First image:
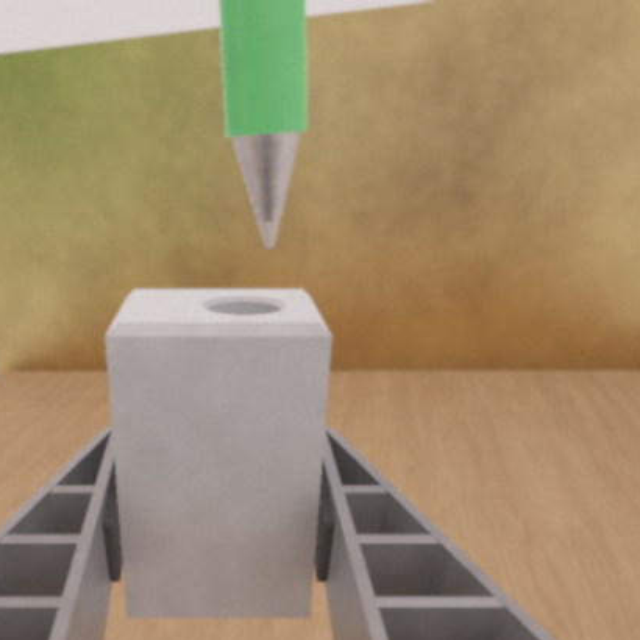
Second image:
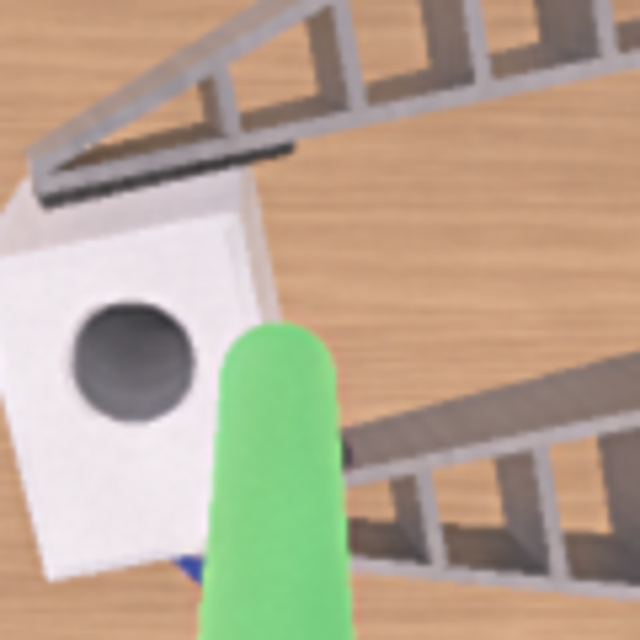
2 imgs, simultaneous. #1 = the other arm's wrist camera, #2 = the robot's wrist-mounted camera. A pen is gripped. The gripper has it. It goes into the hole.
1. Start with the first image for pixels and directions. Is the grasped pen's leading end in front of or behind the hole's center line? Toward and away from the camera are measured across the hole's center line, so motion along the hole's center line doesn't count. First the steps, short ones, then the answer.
The first image: leading end at (269, 247), hole at (243, 304)
The second image: leading end at (277, 333), hole at (132, 365)
Let g be the gap along the axis, d the offset away from the first image's camera, and s the offset to the right in the first image
s ≈ 3.1 mm
In the first image it looks 6.5 mm out along the axis: 0.98 g + 0.22 d = 6.5
In the second image it looks 10.6 mm across the axis (right is positive): -0.92 d - 0.39 s = 10.6
Solving: g = 9.5 mm, d = -12.8 mm
Answer: In front

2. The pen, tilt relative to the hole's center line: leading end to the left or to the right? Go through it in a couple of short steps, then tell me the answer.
Leading end at (269, 247)
20 mm back along its center line: (263, 45)
If it were straight, that would be at (276, 44)
The difference has a component of 12.7 px to the left
At about 9.75 px/mm, that's 12.7 / 9.75 = 1.3 mm
Its tail end leans asin(1.3 / 20) = 4° that way, so its leading end points to the right
Answer: Right

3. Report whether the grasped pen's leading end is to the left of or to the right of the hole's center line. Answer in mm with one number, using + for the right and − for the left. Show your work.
Leading end at (269, 247), hole at (243, 304)
Gap along the axis ≈ 9.6 mm
Pushed straight in, it lands at (266, 328)
Its miss has a component of 23.4 px to the right
Scale that way ≈ 7.64 px/mm
Offset = 23.4 / 7.64 = 3.1 mm
Answer: 3.1
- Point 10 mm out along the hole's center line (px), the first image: (245, 229)
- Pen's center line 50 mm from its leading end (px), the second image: (276, 572)
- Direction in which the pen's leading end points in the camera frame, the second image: [0.01, -0.45, 0.89]
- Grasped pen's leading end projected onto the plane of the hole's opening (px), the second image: (277, 308)

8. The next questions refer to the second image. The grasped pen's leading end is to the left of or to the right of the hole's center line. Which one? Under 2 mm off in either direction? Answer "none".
Right

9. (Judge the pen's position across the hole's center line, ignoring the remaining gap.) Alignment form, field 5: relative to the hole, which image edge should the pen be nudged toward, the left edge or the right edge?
Left edge
